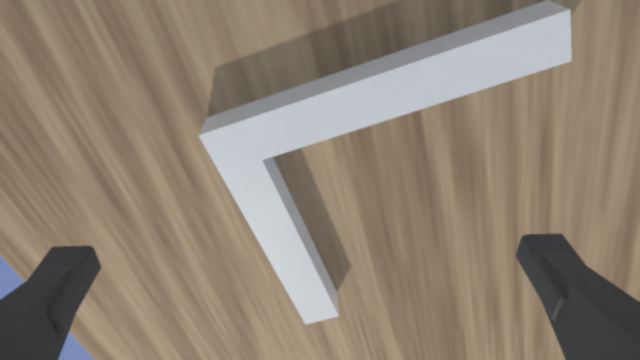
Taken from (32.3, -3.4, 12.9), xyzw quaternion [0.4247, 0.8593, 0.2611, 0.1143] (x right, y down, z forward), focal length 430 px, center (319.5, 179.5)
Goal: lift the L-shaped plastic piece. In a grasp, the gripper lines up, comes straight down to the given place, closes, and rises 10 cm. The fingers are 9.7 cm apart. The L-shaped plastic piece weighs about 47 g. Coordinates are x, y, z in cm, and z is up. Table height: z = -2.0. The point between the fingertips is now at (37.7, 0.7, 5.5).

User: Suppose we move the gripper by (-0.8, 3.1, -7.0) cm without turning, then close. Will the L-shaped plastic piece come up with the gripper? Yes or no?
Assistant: No

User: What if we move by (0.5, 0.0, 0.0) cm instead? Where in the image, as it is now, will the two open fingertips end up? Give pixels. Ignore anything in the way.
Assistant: (90, 269) and (500, 258)

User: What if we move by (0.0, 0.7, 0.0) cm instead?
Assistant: (128, 268) and (535, 258)

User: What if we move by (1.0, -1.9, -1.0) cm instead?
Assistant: (21, 217) and (418, 207)

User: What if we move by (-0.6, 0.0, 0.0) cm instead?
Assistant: (108, 241) and (536, 230)

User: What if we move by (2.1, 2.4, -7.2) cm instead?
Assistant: (206, 192) and (442, 186)

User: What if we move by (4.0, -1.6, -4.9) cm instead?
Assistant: (66, 207) and (342, 200)
